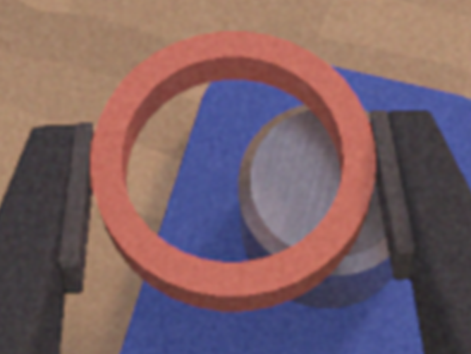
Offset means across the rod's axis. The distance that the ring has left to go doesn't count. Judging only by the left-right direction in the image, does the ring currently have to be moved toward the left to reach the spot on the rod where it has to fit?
No
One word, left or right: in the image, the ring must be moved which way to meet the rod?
right
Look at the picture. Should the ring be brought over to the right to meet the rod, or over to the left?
right
